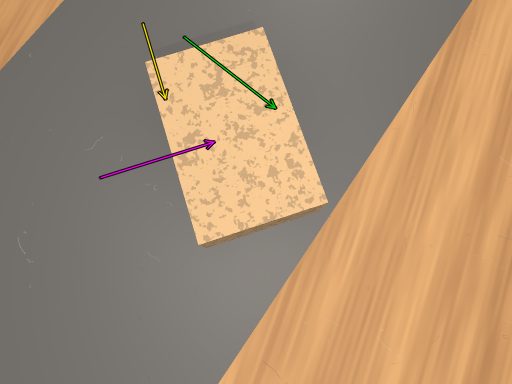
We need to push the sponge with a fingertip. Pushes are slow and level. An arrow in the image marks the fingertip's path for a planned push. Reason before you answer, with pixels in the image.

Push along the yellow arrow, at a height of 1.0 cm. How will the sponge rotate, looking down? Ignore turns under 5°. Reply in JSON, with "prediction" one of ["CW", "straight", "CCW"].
Center of mass: (234, 138)
Path: (143, 23) to (165, 98)
Looking along the push, its line passes 2.9 cm right of the center of mass.
Pushing on the right turns it counterclockwise.
Answer: {"prediction": "CCW"}
